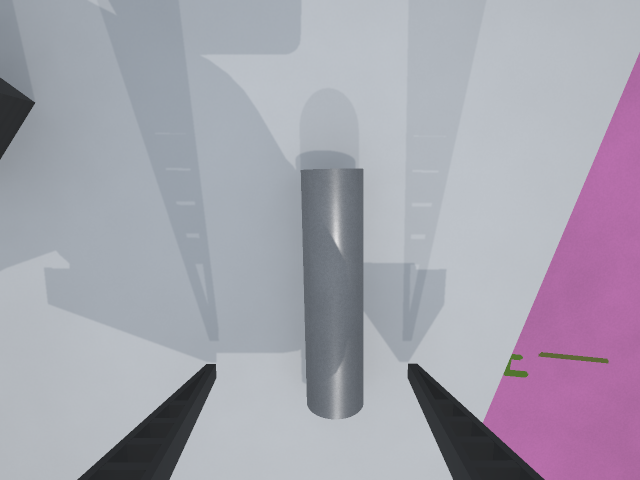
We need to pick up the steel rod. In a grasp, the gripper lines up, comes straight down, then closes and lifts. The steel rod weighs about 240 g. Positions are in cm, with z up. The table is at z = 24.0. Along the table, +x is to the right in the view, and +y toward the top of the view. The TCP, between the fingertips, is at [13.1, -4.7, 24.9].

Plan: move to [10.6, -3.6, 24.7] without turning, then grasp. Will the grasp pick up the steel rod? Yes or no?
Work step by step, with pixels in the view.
Open fingertips: [148, 342] and [342, 342]
Their height above the table: 0.7 cm
Way in: a finger hits the steel rod at [345, 365].
Answer: No

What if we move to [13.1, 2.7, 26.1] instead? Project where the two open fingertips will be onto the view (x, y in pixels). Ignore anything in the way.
[195, 170] and [426, 172]
